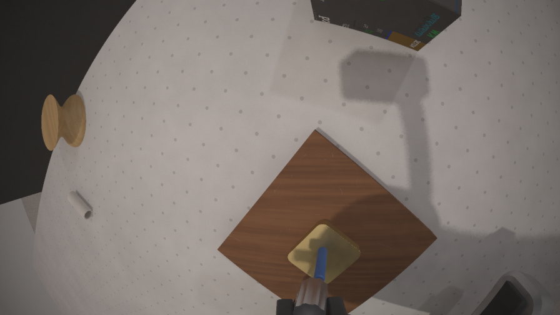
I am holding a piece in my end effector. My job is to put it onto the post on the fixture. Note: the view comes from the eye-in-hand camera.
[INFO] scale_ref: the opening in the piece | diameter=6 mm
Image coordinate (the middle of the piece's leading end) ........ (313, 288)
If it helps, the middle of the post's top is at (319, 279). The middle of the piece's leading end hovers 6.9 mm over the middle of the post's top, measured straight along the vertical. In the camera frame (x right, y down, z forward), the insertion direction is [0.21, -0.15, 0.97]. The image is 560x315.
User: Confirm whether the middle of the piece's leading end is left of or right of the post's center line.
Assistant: left
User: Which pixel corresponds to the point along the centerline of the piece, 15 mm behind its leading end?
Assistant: (309, 309)
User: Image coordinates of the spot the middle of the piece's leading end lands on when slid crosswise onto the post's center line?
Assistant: (318, 288)
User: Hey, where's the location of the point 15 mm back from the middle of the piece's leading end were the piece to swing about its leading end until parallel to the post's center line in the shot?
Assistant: (310, 310)
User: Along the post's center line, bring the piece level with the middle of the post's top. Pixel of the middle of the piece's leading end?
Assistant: (315, 279)
